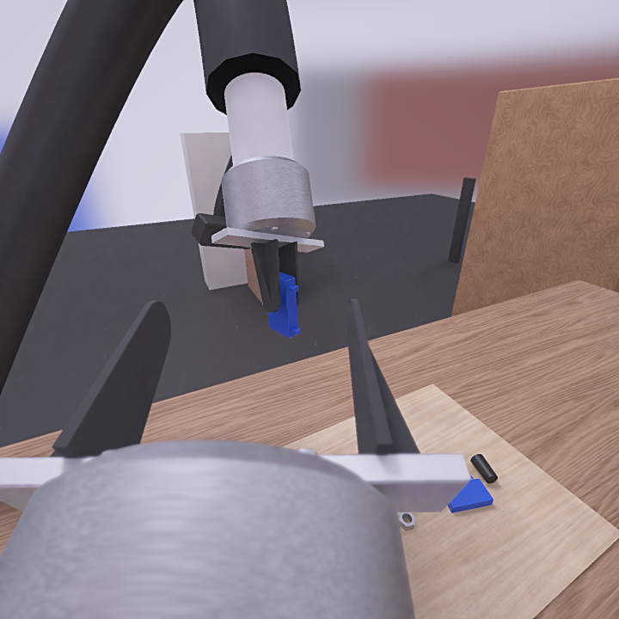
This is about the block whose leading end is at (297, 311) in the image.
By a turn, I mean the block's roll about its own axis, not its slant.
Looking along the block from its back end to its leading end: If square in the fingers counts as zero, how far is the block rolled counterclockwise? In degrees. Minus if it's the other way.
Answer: -17.2
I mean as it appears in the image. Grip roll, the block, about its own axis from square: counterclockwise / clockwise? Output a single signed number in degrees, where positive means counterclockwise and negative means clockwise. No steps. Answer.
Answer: +17.2
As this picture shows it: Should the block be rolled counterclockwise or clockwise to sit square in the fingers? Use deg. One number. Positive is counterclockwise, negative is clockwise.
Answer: -17.2
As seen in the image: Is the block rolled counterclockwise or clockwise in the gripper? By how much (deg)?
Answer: counterclockwise, 17.2 degrees
